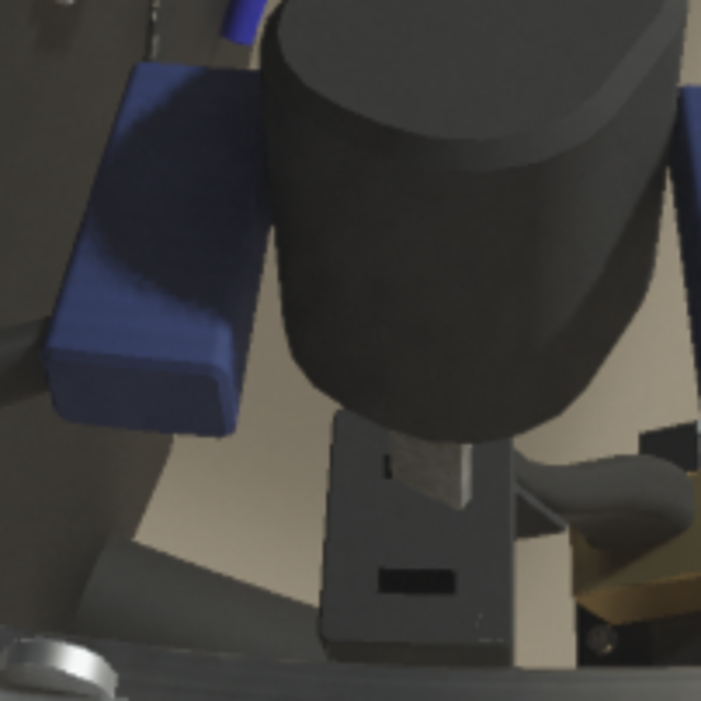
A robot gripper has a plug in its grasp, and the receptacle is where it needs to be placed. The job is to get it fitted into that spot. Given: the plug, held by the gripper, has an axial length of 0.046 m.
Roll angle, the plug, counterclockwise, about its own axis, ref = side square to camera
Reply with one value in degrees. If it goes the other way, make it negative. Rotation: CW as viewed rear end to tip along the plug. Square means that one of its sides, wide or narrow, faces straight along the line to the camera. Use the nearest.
-28

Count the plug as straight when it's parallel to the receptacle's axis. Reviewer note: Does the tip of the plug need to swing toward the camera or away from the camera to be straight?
The tip needs to swing 12° away from the camera.

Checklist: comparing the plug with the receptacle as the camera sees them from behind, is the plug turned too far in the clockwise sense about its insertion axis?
Yes

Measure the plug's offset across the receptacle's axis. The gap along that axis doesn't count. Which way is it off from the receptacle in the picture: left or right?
Right

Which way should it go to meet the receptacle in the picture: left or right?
Left

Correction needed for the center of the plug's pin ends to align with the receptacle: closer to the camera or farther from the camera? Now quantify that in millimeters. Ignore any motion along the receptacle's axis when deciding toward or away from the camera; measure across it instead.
3.1 mm farther

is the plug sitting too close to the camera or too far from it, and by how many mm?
too close to the camera, 3.1 mm

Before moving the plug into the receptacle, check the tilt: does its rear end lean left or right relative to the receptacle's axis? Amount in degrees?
3° right

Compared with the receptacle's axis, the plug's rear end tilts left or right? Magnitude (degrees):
3° right

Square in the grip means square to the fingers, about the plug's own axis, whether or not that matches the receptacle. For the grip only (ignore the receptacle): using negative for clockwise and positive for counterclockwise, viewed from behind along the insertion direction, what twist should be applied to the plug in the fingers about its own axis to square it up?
28°

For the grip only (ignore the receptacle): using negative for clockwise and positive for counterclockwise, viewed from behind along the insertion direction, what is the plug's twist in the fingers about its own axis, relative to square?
-28°

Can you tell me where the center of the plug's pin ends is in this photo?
(469, 438)

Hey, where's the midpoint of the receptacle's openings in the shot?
(419, 523)

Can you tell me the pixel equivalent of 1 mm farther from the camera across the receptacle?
9.0

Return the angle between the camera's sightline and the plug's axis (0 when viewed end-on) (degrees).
37

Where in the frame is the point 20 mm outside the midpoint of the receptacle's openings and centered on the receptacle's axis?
(406, 442)

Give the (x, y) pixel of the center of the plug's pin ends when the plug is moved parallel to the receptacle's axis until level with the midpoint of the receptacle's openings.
(476, 547)

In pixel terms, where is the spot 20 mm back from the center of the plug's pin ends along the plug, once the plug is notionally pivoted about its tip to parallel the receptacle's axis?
(463, 324)

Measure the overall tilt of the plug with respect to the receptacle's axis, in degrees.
12
